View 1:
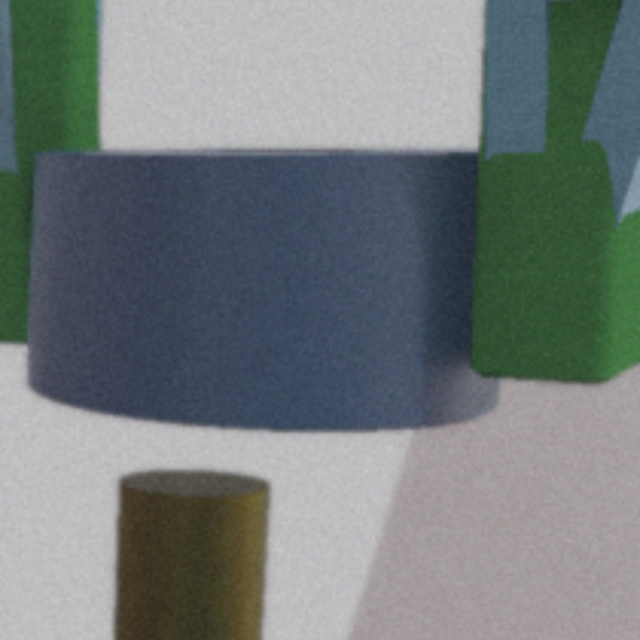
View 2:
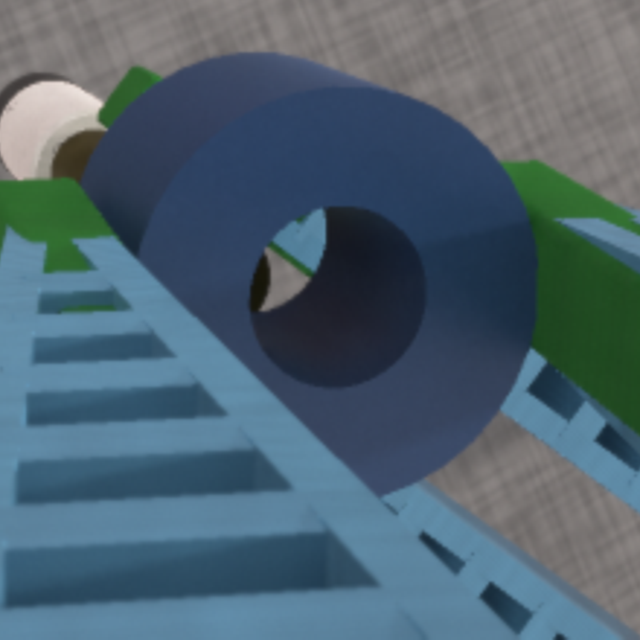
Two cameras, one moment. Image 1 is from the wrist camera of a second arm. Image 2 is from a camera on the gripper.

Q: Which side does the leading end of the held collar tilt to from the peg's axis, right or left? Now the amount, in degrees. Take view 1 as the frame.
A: left, 1 degree
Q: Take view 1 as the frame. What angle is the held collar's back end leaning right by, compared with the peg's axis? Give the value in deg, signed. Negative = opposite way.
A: 1
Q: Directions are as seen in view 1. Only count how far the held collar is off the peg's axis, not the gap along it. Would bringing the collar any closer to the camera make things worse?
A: No
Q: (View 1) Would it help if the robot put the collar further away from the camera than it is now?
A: No
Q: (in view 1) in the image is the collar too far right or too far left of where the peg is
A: too far right
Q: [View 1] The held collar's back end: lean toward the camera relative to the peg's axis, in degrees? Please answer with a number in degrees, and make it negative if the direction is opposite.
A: 2
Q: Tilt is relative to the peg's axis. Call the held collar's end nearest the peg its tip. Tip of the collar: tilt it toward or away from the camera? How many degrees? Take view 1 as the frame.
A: Toward, 2°
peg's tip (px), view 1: (193, 481)
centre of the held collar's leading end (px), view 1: (250, 391)
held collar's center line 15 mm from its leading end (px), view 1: (266, 181)
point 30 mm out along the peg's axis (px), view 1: (212, 46)
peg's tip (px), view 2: (214, 278)
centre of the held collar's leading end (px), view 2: (249, 234)
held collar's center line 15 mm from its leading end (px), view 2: (326, 288)
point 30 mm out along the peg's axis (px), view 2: (357, 403)
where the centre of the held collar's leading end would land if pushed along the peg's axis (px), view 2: (225, 217)
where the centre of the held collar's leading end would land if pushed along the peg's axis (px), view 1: (246, 472)
